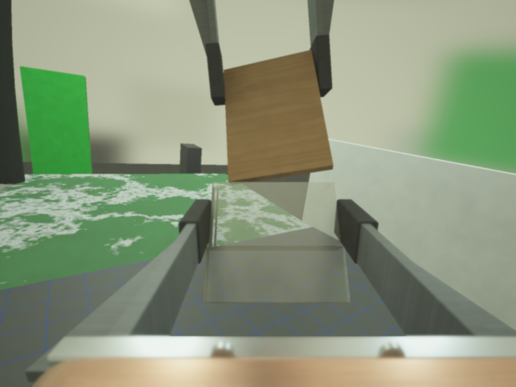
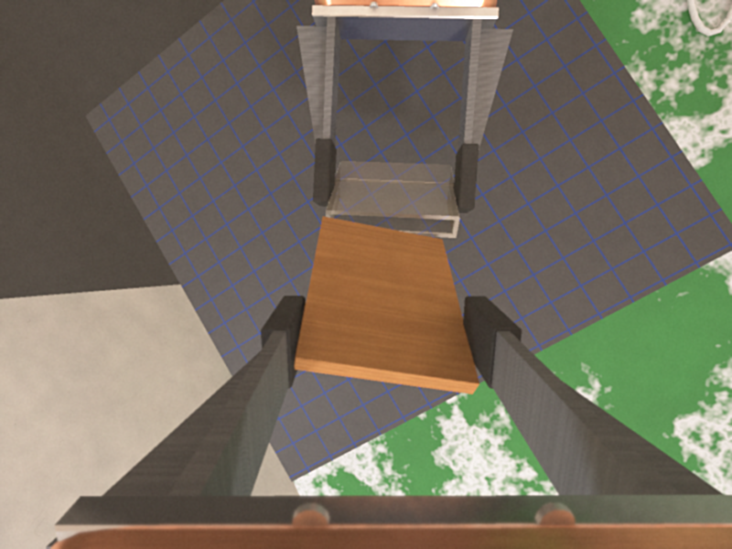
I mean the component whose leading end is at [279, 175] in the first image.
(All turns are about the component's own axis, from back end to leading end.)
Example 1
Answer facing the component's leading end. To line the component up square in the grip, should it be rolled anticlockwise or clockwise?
Clockwise
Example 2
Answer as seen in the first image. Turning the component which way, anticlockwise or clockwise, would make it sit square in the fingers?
Clockwise
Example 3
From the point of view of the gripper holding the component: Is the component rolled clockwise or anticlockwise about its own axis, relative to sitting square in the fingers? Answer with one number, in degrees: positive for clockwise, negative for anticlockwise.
12
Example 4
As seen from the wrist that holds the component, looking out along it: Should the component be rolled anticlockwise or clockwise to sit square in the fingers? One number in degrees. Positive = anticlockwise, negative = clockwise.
12
